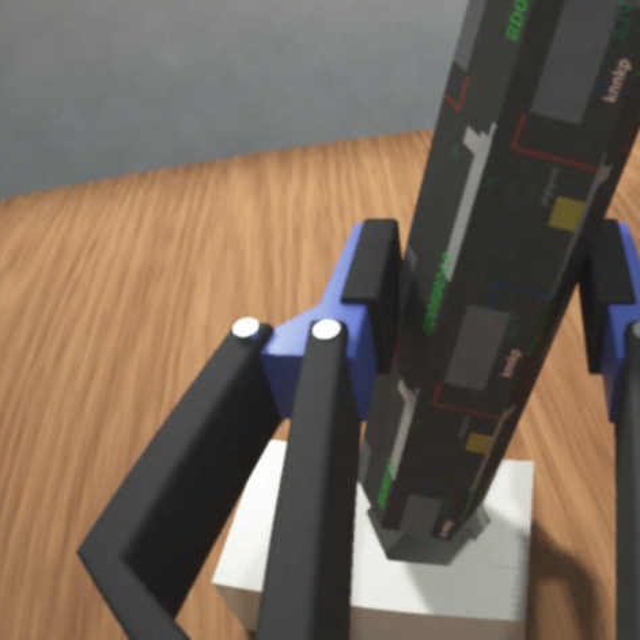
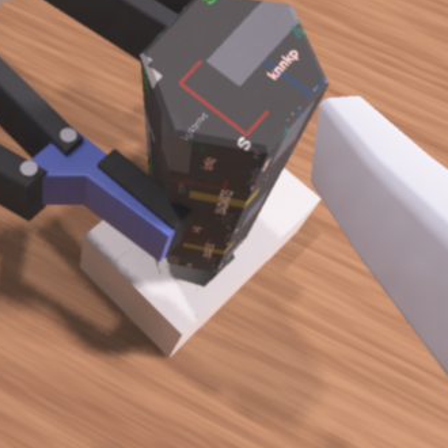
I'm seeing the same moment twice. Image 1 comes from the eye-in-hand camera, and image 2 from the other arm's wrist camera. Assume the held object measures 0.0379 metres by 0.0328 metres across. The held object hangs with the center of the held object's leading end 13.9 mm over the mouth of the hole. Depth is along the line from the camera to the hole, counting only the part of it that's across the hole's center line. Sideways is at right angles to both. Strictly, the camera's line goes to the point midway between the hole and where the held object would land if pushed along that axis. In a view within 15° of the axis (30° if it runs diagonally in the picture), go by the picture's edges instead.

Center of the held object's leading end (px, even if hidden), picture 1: [419, 490]
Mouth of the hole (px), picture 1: [427, 516]
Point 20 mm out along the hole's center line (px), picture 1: [421, 478]
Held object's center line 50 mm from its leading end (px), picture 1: [459, 368]
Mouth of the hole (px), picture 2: [190, 244]
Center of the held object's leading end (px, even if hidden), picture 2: [198, 228]
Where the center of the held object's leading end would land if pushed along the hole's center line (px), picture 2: [192, 243]
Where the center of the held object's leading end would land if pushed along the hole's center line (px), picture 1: [424, 516]
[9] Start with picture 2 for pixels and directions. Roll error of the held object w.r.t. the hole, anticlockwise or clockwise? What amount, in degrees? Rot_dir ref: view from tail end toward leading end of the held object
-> Anticlockwise, 4°
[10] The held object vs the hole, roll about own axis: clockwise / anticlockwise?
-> Anticlockwise
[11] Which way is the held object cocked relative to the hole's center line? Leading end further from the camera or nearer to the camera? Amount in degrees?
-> Further, 16°
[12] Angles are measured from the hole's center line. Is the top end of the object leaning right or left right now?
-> Left
